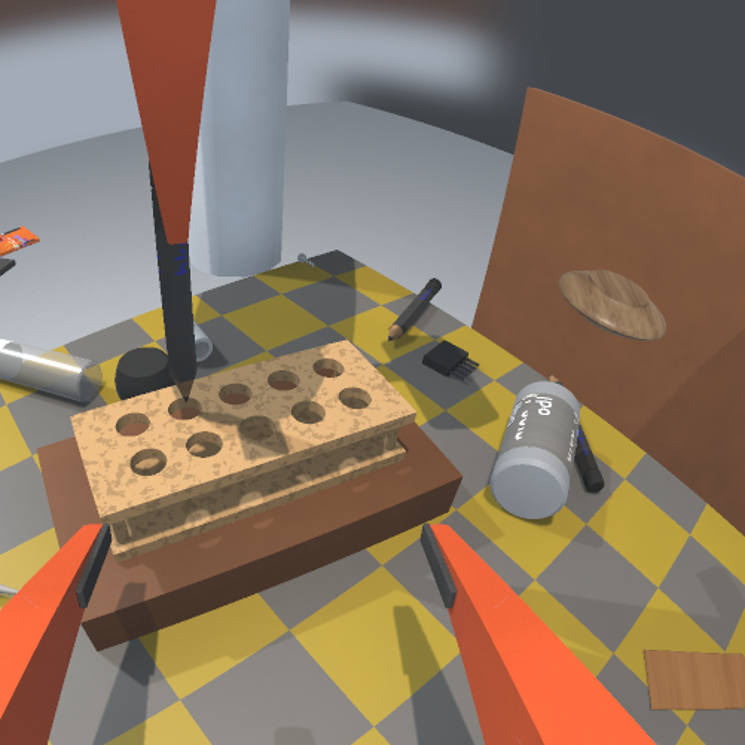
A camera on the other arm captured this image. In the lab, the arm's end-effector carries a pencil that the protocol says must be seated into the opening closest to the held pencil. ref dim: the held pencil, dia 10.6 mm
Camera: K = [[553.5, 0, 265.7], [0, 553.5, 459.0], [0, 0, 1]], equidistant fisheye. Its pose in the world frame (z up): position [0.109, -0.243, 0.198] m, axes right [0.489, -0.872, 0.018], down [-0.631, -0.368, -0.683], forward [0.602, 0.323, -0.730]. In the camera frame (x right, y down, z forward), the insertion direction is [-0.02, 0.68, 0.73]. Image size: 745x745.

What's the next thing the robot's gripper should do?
It's lined up and straight, so guide it straight in.

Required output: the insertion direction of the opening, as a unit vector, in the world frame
[0.00, 0.00, -1.00]

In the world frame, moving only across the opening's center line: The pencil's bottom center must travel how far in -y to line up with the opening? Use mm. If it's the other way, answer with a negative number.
-1

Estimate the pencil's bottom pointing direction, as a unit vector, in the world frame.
[0.00, 0.00, -1.00]

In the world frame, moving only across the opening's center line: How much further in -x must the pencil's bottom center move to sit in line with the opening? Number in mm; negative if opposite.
0

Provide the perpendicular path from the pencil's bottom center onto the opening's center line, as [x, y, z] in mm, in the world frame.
[-0.4, 0.7, 0.0]
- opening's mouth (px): (185, 408)
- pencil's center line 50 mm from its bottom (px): (175, 287)
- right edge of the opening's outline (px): (202, 406)
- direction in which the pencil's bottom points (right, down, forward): [-0.02, 0.68, 0.73]
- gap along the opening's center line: 4 mm
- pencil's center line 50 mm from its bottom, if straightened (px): (175, 287)
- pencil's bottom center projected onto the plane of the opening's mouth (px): (187, 408)
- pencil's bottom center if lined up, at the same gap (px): (184, 400)
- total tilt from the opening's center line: 0 degrees
